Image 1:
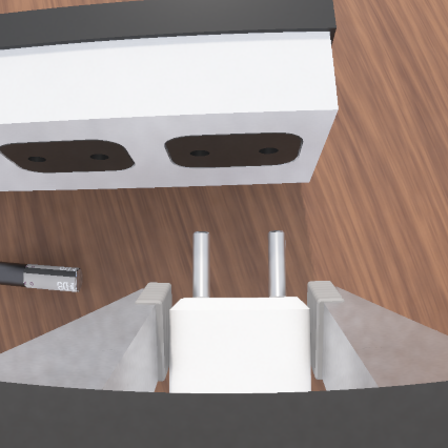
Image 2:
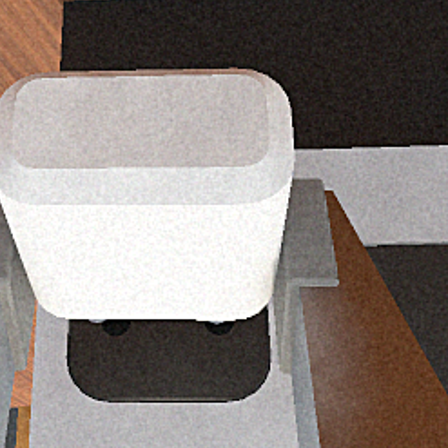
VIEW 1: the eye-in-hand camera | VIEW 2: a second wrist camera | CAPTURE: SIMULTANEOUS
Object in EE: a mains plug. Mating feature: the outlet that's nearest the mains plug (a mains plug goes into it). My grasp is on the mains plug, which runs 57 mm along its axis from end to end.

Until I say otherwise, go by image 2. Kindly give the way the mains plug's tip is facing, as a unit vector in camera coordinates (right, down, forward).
[0.10, 0.54, 0.84]
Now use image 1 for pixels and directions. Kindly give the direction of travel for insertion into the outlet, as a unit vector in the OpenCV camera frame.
[-0.02, -0.95, 0.30]
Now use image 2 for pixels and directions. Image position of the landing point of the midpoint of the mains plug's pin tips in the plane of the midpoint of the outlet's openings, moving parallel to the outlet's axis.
(163, 356)
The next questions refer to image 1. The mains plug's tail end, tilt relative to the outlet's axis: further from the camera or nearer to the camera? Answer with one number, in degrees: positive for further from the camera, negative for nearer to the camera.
1
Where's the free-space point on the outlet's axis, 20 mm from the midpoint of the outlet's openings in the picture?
(236, 223)
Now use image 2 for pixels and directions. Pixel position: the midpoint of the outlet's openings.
(167, 321)
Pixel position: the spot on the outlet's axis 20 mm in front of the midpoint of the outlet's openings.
(161, 280)
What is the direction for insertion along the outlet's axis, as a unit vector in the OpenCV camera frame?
[0.12, 0.52, 0.85]
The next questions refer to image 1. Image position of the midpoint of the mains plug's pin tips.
(238, 231)
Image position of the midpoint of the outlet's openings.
(234, 152)
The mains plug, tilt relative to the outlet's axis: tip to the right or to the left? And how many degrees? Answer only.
right, 1°
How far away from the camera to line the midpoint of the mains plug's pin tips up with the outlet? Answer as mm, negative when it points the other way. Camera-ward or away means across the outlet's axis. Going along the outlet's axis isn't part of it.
6.6
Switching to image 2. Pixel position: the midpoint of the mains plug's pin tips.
(156, 311)
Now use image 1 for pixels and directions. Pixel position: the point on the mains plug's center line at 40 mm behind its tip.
(240, 390)
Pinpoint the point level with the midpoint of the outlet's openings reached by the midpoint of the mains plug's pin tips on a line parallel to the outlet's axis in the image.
(236, 144)
